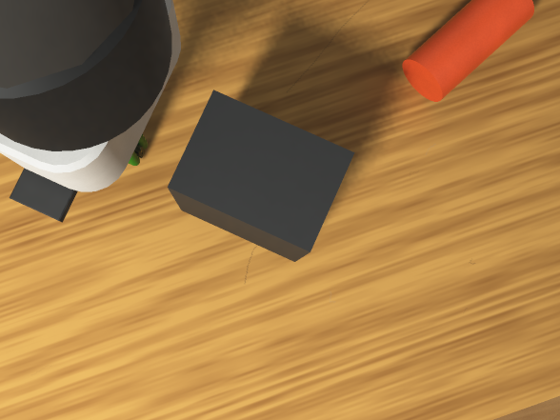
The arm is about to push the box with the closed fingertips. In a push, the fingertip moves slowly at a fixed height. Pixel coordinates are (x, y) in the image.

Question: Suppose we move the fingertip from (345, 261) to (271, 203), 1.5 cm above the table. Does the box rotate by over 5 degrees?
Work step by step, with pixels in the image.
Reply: In the image, it goes mostly left.
The center of mass is at (258, 184). Projected to the push's height, it's at (256, 192).
The push's line passes through the center of mass.
Pushing left, through the center of mass, slides it with almost no turn.
Answer: No
